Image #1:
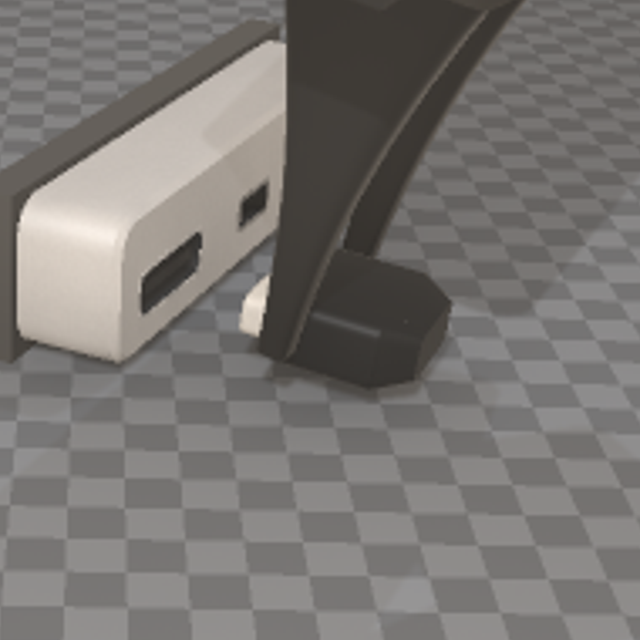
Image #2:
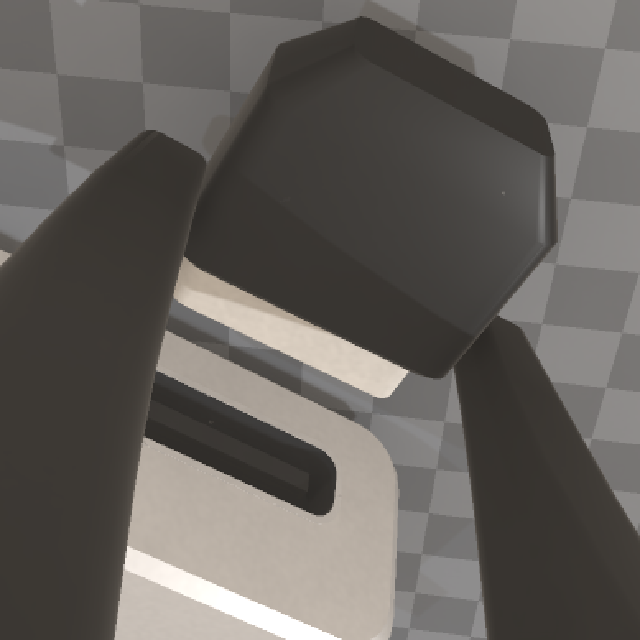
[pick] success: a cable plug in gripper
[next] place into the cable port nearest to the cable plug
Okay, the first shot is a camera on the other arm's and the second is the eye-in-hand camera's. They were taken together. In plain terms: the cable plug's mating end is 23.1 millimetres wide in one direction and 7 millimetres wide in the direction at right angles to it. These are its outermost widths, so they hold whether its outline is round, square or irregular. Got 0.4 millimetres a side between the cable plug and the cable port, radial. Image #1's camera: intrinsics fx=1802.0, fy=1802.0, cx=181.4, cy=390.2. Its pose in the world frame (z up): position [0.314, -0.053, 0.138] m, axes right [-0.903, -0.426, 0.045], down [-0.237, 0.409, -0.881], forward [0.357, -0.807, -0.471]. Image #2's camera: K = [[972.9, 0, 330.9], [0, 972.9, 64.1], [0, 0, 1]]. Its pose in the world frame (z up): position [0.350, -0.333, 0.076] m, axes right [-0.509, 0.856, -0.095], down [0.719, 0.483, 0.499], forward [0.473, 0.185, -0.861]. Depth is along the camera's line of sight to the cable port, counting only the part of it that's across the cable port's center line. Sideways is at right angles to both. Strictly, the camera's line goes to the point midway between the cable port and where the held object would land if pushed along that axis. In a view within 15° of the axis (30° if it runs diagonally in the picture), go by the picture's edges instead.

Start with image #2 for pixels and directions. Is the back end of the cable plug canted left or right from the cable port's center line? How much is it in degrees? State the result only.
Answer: left, 3°
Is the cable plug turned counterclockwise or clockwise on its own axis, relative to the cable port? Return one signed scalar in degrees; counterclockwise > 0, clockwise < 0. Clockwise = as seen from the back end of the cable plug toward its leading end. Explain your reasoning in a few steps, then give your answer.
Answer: Across its leading end, its midline runs from (172, 273) to (391, 378)
Matched to the cable port, that would run from (171, 274) to (391, 377)
So it's rolled about 1° clockwise
Answer: -1
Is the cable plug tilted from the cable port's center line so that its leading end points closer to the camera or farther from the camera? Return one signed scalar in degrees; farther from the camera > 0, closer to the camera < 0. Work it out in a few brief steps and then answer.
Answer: If it were straight, the cable plug would be seen about 48° from end-on
It's seen about 52° from end-on
Its back end leans 52 - 48 = 4° farther from the camera, so its leading end points closer to the camera
Answer: -4
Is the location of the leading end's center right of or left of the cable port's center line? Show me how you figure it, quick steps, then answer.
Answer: Leading end at (284, 327), cable port at (233, 441)
Gap along the axis ≈ 16.0 mm
Pushed straight in, it lands at (206, 421)
Its miss has a component of 33.6 px left
Scale that way ≈ 10.11 px/mm
Offset = 33.6 / 10.11 = 3.3 mm
Answer: left
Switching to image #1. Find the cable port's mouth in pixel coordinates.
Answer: (171, 272)
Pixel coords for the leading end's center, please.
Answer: (266, 290)
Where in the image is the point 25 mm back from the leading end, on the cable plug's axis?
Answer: (408, 333)
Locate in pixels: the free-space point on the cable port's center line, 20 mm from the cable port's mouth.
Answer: (281, 298)
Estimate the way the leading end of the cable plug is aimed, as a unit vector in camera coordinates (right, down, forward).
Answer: [-0.91, -0.29, 0.29]
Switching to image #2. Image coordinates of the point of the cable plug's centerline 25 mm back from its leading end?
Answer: (426, 125)
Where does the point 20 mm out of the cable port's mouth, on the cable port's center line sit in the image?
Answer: (335, 323)
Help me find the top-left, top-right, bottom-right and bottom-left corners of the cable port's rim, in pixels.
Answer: (137, 361), (338, 457), (331, 523), (115, 423)
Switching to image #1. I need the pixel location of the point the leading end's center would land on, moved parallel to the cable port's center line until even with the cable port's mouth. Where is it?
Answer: (179, 270)
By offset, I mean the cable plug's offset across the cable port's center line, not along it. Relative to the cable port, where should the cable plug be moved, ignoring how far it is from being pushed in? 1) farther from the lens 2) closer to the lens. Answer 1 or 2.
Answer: 2
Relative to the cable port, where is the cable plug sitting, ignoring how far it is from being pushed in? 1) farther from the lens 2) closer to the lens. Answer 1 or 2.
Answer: 1
